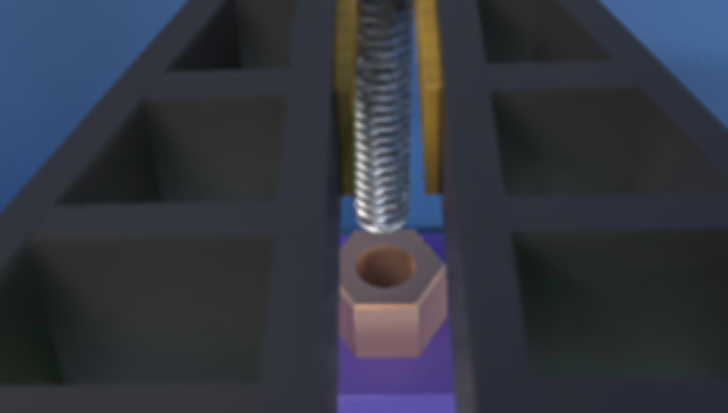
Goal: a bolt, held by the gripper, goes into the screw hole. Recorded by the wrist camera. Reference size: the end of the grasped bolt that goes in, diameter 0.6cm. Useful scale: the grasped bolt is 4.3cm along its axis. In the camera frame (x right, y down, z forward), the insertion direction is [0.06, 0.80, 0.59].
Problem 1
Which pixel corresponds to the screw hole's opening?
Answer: (385, 265)
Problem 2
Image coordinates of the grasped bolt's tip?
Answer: (381, 215)
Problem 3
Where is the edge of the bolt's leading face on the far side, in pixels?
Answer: (380, 197)
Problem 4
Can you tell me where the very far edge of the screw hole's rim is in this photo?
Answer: (384, 244)
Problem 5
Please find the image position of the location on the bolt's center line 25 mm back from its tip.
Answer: (381, 23)
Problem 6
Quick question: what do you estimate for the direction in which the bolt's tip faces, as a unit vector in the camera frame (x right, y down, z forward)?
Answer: [0.03, 0.80, 0.59]
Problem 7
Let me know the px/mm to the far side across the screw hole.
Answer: 6.4
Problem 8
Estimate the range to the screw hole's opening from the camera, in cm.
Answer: 14.6 cm
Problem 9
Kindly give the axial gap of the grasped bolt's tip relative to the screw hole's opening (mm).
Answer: 11.3 mm
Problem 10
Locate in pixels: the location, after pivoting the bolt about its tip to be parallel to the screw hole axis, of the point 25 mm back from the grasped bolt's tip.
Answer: (374, 23)
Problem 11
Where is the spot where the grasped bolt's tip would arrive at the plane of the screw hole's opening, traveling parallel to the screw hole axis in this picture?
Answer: (383, 289)
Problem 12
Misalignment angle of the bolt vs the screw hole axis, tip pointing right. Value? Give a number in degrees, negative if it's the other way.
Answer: -1
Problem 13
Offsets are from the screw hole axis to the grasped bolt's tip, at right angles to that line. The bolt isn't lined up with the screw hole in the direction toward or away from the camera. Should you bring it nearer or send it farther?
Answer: Farther
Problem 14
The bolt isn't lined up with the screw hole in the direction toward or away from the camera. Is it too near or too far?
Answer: Too near
